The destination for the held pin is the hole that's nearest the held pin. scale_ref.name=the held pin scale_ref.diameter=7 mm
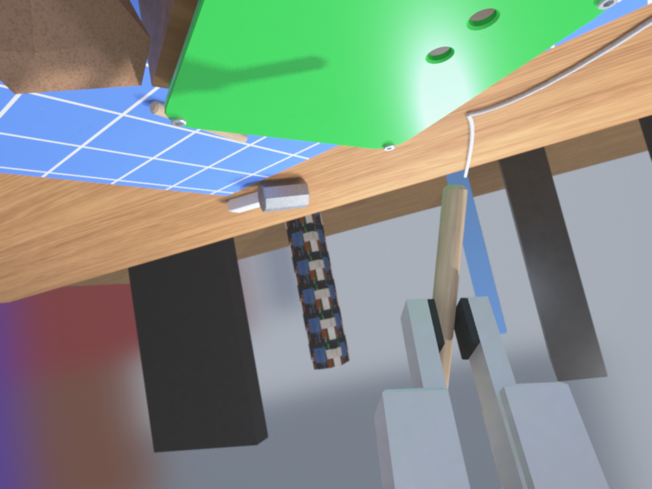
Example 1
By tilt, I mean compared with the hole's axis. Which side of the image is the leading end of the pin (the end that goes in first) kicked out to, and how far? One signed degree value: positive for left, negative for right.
-15°
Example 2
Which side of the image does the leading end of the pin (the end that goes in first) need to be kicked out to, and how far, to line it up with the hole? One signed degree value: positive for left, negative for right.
15°
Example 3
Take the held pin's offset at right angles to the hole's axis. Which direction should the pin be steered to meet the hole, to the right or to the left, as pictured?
It should be steered to the right.
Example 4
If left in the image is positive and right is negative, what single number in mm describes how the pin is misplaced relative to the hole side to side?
+2.0 mm
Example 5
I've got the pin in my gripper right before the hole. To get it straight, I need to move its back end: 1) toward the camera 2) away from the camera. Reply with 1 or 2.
1
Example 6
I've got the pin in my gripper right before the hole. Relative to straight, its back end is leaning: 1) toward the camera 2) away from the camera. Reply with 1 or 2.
2
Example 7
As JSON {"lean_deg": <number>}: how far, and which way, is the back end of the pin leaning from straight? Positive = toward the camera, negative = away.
{"lean_deg": -11}
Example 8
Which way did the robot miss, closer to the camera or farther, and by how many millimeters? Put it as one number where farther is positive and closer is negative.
+1.8 mm
